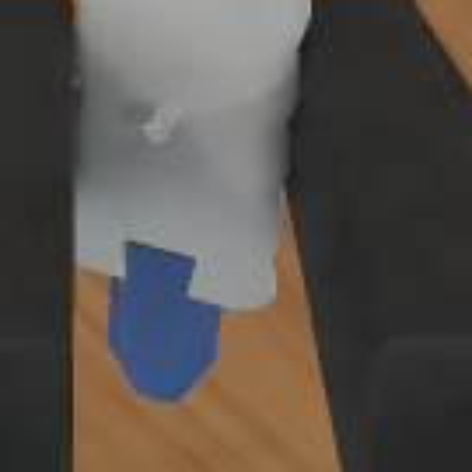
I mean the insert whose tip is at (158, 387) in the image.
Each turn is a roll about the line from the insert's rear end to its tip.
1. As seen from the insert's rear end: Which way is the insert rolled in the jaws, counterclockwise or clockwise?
Clockwise
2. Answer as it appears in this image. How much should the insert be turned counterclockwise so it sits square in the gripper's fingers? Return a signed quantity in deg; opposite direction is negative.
+22
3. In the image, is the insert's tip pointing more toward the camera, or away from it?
Away
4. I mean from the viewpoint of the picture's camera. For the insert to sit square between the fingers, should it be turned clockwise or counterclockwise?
Counterclockwise
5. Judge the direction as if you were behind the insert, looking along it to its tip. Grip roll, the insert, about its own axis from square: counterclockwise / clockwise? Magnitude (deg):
Clockwise, 22°
